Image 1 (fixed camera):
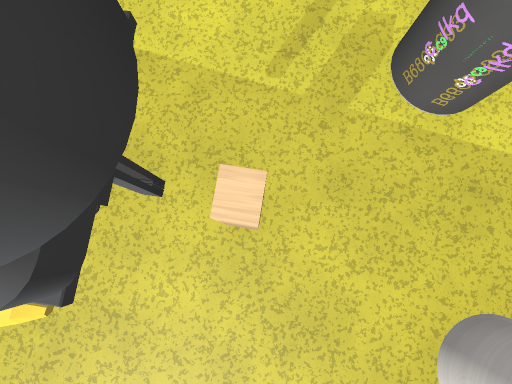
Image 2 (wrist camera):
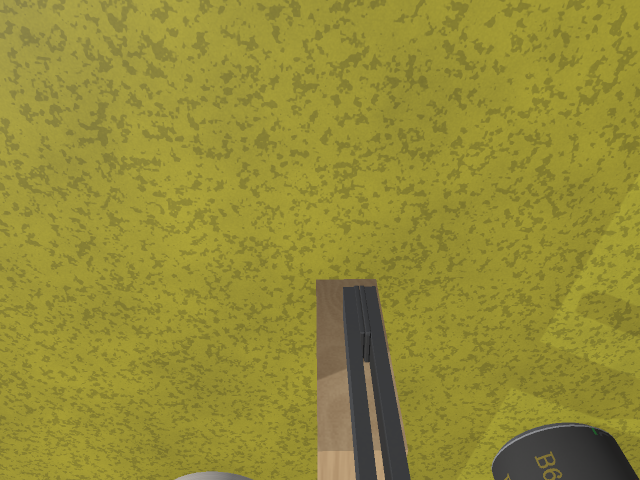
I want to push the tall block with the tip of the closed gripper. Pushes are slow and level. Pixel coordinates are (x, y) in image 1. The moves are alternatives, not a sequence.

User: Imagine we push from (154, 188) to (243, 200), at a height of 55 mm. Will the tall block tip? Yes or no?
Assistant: Yes

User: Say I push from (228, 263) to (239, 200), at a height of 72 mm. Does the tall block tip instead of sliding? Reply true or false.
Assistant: true

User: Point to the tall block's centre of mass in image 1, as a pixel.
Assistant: (243, 203)
